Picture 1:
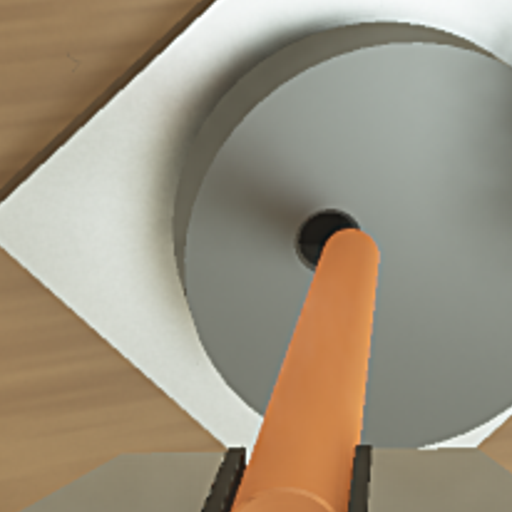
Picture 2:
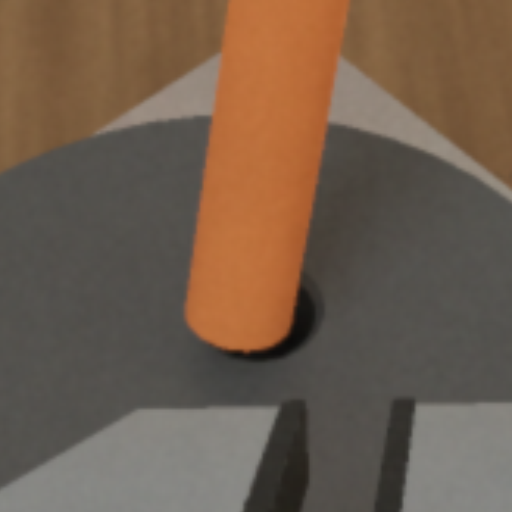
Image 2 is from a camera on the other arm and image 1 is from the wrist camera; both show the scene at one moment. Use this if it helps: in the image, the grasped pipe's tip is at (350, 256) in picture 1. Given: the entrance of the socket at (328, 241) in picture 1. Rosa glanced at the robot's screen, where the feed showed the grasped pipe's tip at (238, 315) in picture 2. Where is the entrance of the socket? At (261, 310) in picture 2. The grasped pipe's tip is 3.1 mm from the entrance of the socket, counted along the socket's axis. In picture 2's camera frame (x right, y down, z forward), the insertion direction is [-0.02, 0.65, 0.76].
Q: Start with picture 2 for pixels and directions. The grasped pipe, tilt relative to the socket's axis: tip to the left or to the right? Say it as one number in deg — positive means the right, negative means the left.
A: -12
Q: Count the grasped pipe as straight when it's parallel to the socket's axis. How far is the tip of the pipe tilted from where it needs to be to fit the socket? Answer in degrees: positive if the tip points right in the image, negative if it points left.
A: -12°
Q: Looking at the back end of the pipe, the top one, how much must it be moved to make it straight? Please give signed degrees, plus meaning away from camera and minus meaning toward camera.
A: -13°
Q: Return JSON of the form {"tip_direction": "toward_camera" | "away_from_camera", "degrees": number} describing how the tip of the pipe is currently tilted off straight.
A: {"tip_direction": "toward_camera", "degrees": 13}
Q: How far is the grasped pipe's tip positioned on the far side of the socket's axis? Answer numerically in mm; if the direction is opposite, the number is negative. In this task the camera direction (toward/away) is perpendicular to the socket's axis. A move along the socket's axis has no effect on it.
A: -2.6
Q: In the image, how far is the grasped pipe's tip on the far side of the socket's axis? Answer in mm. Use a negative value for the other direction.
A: -2.6
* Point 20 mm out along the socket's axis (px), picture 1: (357, 287)
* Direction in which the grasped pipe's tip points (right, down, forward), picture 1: [0.00, -0.17, 0.98]
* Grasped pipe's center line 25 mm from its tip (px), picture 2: (280, 55)
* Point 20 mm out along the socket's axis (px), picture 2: (243, 152)
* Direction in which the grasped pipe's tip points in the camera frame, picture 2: [-0.19, 0.81, 0.55]
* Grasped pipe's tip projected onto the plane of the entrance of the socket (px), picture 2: (241, 338)
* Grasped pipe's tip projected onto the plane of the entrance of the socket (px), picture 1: (346, 250)
